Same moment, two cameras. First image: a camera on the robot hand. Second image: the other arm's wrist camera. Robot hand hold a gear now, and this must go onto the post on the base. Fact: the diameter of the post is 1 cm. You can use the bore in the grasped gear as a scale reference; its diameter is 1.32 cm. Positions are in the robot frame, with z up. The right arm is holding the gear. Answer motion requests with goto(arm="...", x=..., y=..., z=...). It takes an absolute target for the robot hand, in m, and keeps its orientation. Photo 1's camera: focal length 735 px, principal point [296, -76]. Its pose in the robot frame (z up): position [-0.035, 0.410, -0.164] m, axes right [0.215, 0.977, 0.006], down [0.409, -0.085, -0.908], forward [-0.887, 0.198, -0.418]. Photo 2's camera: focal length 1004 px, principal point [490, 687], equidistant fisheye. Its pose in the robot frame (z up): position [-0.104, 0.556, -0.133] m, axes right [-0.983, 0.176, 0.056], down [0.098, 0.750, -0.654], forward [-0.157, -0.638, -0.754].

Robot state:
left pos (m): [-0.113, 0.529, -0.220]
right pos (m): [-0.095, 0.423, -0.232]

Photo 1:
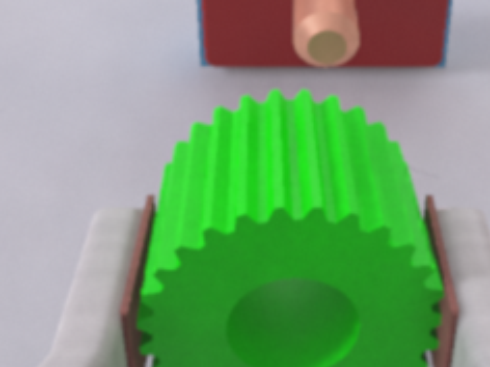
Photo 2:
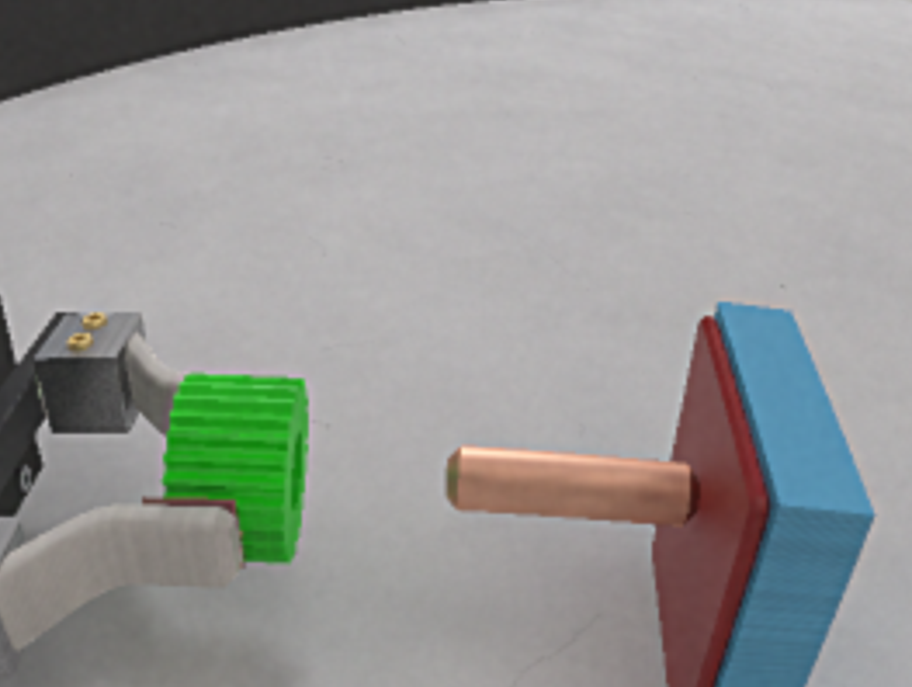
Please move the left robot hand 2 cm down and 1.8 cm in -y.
goto(arm="left", x=-0.113, y=0.511, z=-0.240)
